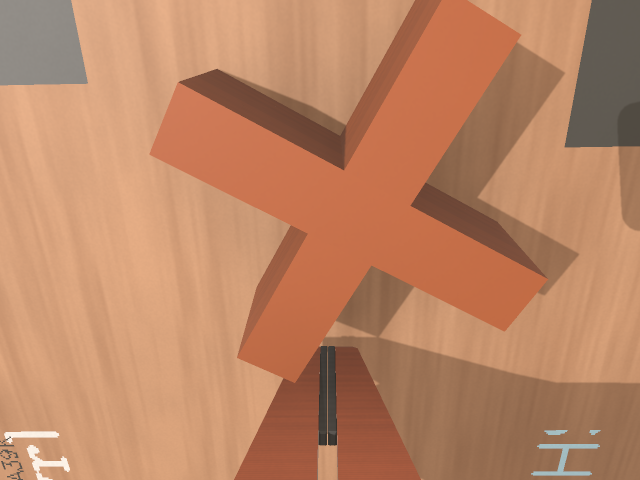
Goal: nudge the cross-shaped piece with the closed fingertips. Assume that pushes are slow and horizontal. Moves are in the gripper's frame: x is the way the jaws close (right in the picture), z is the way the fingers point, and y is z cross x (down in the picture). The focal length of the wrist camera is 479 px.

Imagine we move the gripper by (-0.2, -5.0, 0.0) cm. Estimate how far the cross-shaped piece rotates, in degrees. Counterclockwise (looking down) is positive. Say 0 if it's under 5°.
-26

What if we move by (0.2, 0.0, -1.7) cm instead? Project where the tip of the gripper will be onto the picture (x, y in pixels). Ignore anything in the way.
(334, 394)

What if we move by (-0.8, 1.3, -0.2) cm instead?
(300, 390)
